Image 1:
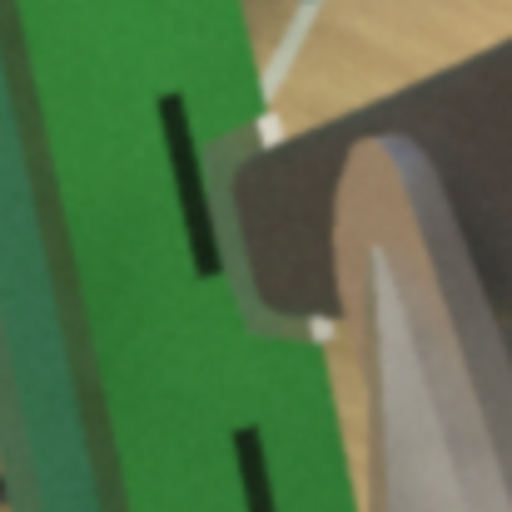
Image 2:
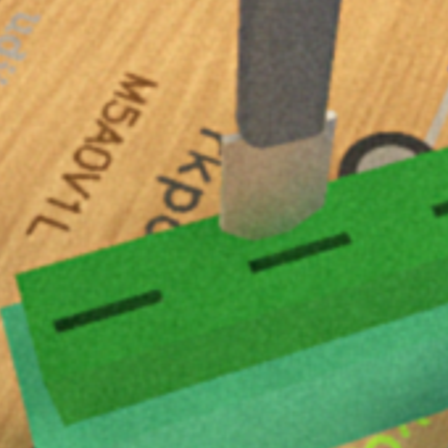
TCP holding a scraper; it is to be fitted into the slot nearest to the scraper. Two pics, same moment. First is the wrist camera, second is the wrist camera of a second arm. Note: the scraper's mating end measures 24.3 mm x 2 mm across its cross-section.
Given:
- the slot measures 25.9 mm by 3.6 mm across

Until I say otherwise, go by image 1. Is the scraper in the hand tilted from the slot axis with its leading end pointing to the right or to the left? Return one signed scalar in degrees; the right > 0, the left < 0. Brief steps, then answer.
Leading end at (221, 240)
50 mm back along its center line: (323, 222)
If it were straight, that would be at (357, 254)
The difference has a component of 31.3 px to the left
At about 10.12 px/mm, that's 31.3 / 10.12 = 3.1 mm
Its tail end leans asin(3.1 / 50) = 4° that way, so its leading end points to the right
Final answer: 4

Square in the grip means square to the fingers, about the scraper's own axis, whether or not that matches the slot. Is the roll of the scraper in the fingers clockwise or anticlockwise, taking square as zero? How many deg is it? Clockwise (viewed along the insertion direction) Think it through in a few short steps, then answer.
Across its leading end, its midline runs from (213, 207) to (229, 273)
Square in the fingers, that would run from (219, 206) to (223, 274)
So it's rolled about 11° anticlockwise
Final answer: anticlockwise, 11°

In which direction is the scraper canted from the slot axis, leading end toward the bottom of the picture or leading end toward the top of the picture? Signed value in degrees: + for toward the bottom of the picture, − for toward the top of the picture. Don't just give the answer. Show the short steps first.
Leading end at (221, 240)
50 mm back along its center line: (323, 222)
If it were straight, that would be at (357, 254)
The difference has a component of 35.4 px toward the top of the picture
At about 10.24 px/mm, that's 35.4 / 10.24 = 3.5 mm
Its tail end leans asin(3.5 / 50) = 4° that way, so its leading end points toward the bottom of the picture
Final answer: 4

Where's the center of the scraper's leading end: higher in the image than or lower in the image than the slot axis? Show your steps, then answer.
Leading end at (221, 240), slot at (189, 185)
Gap along the axis ≈ 12.0 mm
Pushed straight in, it lands at (198, 237)
Its miss has a component of 52.2 px toward the bottom of the picture
Scale that way ≈ 7.29 px/mm
Offset = 52.2 / 7.29 = 7.2 mm
Final answer: lower

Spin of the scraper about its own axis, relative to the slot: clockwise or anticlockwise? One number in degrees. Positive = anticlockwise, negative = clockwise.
0
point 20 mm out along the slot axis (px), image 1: (229, 185)
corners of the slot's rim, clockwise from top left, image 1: (155, 97), (181, 90), (223, 273), (197, 280)
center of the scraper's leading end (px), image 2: (270, 234)
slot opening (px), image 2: (300, 252)
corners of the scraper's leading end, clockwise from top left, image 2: (252, 237), (288, 228), (289, 231), (253, 240)
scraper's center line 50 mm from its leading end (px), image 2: (282, 92)
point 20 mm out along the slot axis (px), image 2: (301, 209)
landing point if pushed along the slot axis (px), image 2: (271, 259)
